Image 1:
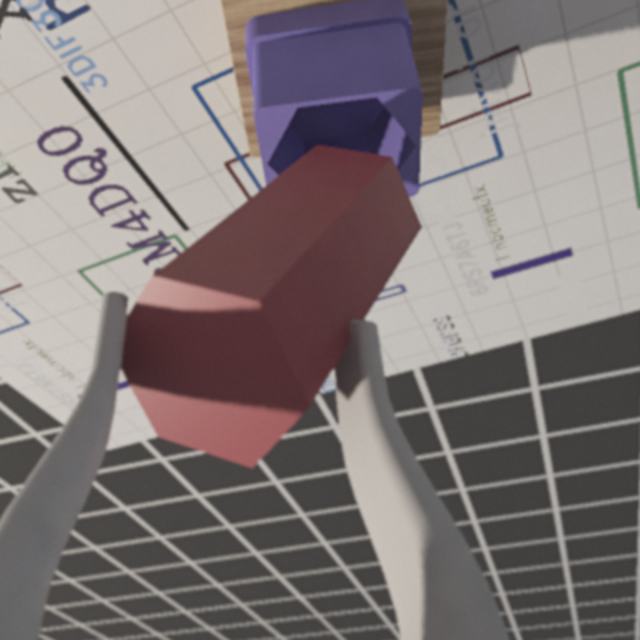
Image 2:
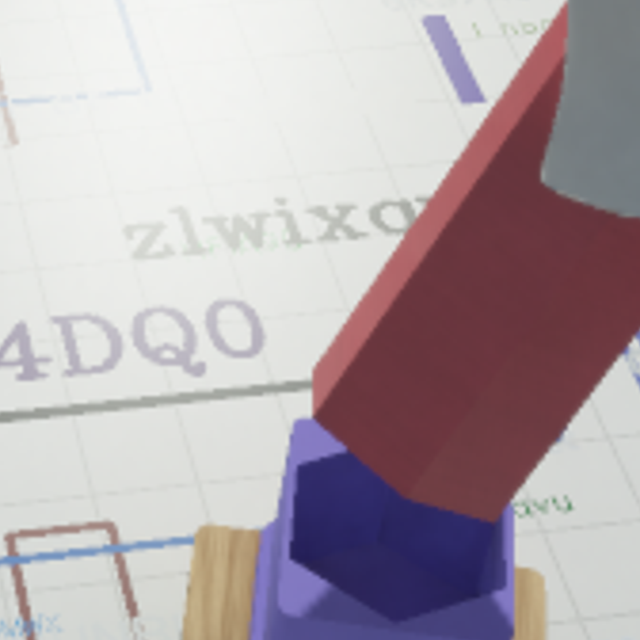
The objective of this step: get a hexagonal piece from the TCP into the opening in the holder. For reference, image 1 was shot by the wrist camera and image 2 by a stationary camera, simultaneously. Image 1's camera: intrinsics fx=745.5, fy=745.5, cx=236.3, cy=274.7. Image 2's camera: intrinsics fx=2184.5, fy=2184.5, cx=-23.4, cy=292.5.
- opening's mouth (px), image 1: [340, 155]
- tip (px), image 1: [348, 213]
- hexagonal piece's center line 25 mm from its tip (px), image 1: [316, 248]
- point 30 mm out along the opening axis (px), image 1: [351, 230]
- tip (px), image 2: [401, 444]
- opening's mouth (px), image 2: [398, 525]
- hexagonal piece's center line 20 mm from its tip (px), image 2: [468, 351]
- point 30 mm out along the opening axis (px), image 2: [426, 411]
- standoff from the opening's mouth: 21 mm
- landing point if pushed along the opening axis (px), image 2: [382, 523]
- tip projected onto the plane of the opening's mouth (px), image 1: [341, 162]
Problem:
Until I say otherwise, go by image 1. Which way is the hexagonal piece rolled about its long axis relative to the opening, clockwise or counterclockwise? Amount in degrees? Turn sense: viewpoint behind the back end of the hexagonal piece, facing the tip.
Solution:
5 degrees clockwise
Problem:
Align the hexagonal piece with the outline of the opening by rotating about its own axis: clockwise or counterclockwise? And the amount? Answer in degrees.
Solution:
5 degrees counterclockwise
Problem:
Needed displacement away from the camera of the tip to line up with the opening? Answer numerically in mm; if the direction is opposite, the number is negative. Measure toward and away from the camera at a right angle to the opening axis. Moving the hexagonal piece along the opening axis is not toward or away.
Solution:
-3
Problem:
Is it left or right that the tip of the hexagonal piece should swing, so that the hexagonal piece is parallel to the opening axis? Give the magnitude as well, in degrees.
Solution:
20 degrees left
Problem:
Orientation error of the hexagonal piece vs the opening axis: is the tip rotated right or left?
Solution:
right
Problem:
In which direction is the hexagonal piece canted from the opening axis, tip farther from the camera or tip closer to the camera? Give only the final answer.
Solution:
farther
